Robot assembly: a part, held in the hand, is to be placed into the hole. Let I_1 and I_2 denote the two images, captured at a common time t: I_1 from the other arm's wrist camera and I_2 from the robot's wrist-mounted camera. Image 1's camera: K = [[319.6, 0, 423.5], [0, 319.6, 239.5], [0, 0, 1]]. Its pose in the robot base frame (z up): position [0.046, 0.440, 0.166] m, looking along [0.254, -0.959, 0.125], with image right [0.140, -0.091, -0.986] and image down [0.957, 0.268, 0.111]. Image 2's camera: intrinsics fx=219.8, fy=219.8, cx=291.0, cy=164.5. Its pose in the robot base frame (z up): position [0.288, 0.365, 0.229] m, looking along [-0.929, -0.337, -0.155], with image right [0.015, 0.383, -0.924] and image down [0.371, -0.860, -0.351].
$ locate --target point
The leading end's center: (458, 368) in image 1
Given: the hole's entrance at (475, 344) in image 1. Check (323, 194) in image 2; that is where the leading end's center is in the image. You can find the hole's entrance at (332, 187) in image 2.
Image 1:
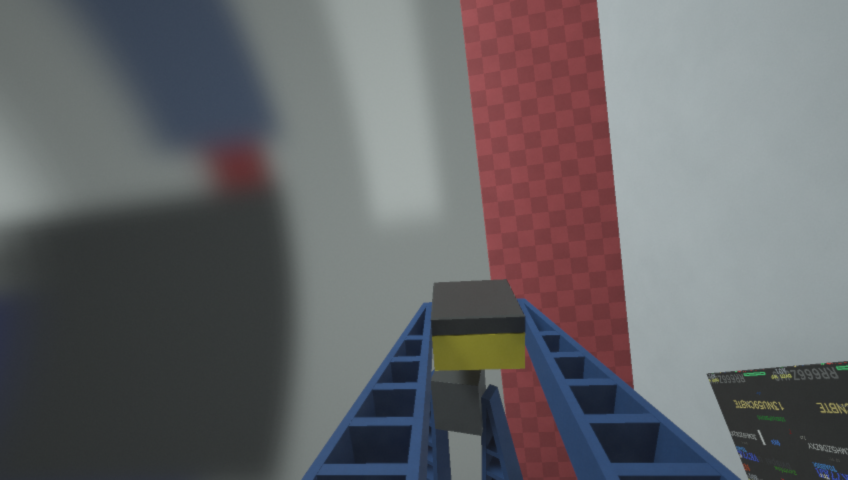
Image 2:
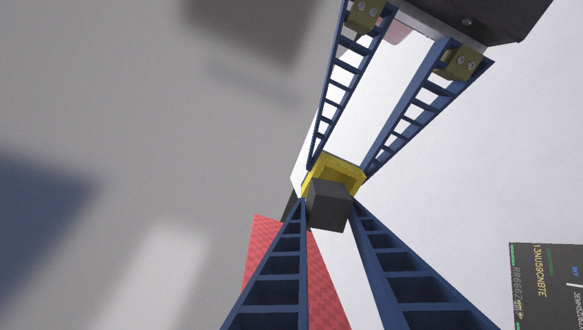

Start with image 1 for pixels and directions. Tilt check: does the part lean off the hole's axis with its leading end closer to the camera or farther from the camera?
Farther

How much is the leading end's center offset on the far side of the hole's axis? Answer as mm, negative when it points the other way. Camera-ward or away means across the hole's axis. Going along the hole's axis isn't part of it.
2

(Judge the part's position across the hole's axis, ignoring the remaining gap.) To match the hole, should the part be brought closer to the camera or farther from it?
Closer

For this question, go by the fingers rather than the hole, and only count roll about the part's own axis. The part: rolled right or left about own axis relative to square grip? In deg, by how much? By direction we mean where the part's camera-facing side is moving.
Right, 16°

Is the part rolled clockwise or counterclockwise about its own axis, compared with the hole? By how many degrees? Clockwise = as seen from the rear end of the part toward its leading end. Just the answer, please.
Counterclockwise, 13°

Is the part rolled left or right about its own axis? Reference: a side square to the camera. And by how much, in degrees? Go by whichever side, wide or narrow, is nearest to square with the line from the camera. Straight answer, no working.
Left, 14°
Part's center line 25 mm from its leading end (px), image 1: (461, 411)
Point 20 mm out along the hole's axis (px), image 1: (476, 379)
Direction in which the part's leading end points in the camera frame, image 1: [-0.10, -0.97, -0.21]
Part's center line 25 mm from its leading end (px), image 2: (329, 212)
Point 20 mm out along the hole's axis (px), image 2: (336, 200)
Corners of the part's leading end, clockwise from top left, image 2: (311, 177), (343, 182), (334, 211), (304, 205)
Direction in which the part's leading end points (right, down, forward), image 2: [0.00, -0.31, 0.95]
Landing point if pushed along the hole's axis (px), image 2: (321, 185)
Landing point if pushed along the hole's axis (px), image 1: (456, 342)
